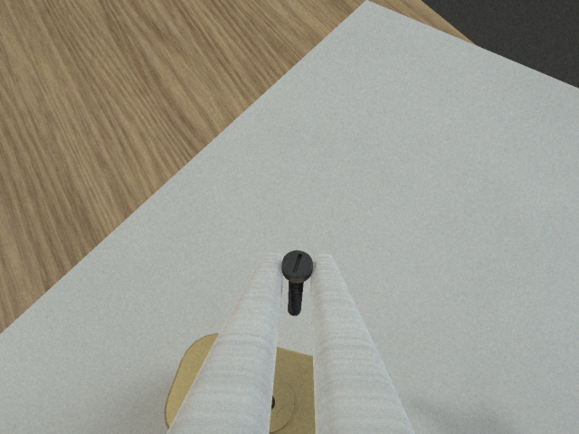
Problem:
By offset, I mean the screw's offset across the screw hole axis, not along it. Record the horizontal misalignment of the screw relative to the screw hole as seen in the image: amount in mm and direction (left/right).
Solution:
10.0 mm right
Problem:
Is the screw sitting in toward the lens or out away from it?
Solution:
out
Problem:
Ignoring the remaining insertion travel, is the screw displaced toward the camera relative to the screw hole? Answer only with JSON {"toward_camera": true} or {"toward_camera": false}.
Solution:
{"toward_camera": false}
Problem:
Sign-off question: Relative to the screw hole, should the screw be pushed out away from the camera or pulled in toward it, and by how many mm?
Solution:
In toward the camera, 20.3 mm
